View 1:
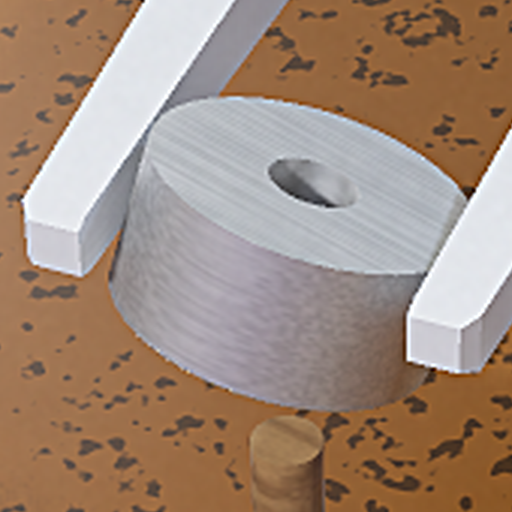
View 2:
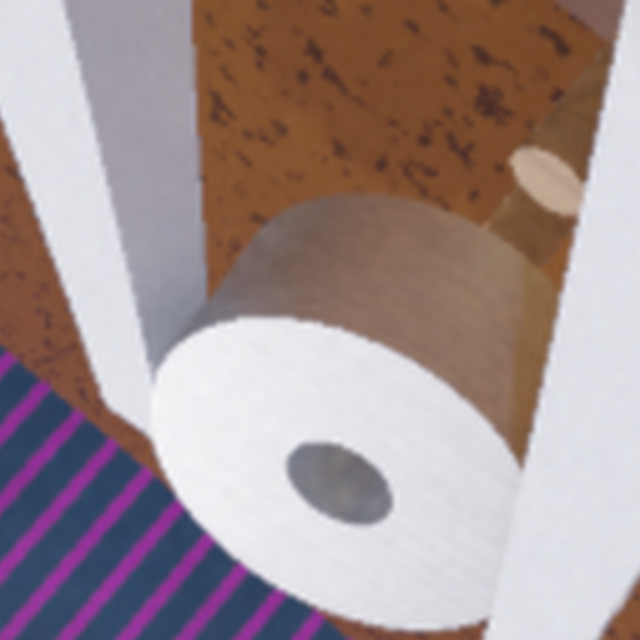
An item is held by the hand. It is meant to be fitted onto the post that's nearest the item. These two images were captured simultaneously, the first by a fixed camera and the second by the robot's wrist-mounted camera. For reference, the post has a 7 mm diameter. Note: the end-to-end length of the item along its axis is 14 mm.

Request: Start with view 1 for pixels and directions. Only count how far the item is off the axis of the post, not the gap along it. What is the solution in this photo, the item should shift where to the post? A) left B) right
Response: B
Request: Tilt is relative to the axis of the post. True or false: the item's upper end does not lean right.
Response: false
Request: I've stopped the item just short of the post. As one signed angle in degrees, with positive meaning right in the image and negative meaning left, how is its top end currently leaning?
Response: 17°
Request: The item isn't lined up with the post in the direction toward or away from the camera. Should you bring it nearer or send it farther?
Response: Farther
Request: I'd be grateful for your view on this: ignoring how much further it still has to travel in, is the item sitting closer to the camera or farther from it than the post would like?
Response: closer
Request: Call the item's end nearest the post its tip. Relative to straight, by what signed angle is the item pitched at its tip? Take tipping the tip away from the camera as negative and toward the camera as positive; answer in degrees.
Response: +11°
